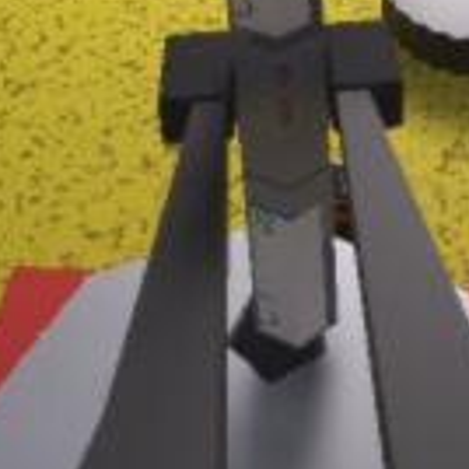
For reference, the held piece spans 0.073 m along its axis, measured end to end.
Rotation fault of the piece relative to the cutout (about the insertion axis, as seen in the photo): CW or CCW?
CCW
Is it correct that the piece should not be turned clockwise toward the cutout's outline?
No
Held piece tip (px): [296, 314]
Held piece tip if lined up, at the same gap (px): [276, 323]
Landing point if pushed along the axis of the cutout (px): [297, 324]
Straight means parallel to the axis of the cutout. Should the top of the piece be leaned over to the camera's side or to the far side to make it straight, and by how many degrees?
To the camera's side, 8.0 degrees.
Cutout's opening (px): [277, 332]
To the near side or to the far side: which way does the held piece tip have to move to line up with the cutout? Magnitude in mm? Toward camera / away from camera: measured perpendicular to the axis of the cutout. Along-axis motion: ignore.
0.9 mm to the near side
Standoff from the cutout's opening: 2.4 mm
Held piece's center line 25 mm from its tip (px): [287, 186]
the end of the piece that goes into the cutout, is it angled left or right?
left
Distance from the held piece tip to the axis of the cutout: 3.4 mm
